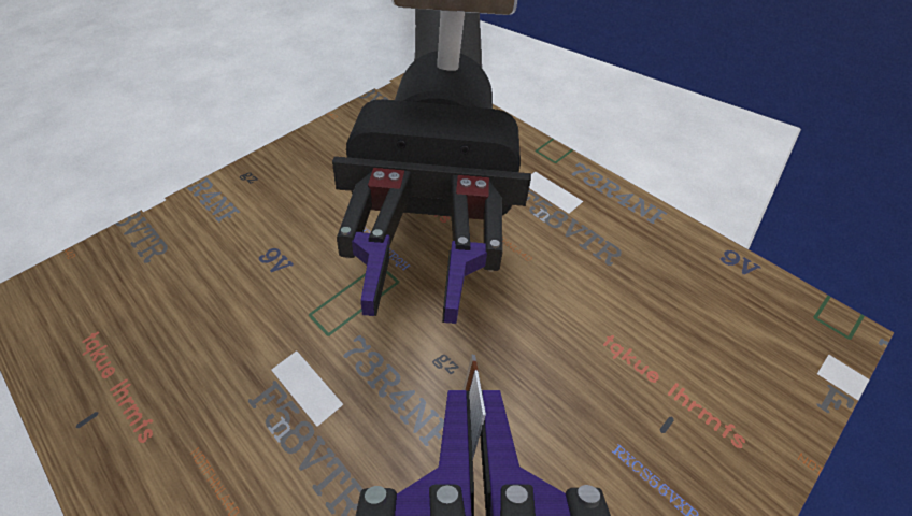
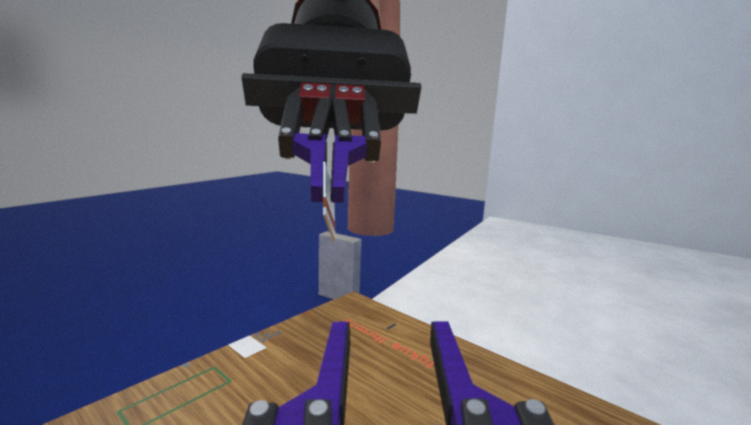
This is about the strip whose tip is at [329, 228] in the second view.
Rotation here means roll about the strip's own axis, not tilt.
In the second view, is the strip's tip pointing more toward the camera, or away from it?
toward
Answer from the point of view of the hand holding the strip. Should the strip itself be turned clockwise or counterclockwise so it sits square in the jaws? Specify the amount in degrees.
13° counterclockwise
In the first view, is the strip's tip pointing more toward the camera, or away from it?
away
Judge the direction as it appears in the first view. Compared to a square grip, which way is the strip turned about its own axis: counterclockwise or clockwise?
clockwise
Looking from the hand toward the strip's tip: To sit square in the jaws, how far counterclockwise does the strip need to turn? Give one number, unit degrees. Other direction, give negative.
13
